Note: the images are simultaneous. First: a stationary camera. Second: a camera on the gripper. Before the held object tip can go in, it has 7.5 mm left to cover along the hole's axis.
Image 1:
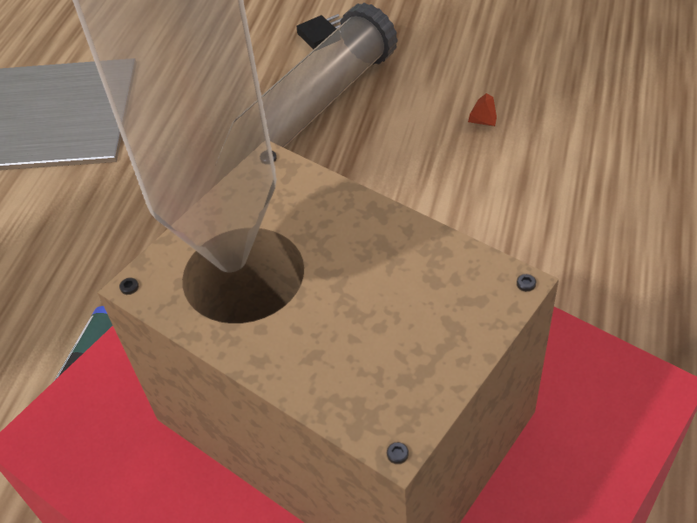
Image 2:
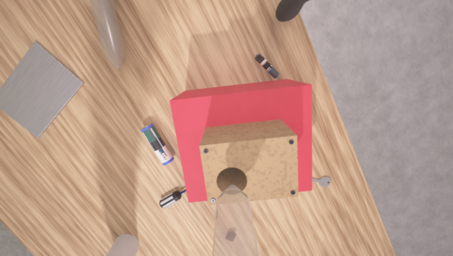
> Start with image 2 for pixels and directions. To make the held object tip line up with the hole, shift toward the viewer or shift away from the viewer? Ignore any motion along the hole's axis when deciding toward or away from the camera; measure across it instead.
toward
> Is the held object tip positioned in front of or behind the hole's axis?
behind
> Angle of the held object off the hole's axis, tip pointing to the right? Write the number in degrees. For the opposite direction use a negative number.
0.1
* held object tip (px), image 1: [231, 260]
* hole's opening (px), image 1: [243, 273]
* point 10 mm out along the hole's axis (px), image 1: [236, 246]
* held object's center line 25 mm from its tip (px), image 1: [210, 185]
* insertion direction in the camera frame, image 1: [0.07, 0.64, 0.77]
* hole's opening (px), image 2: [231, 181]
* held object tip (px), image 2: [232, 187]
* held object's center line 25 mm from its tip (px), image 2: [233, 204]
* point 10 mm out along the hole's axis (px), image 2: [232, 186]
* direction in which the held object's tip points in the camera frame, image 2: [0.00, -0.28, 0.96]
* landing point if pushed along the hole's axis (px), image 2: [232, 183]
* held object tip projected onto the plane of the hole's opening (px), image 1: [236, 280]
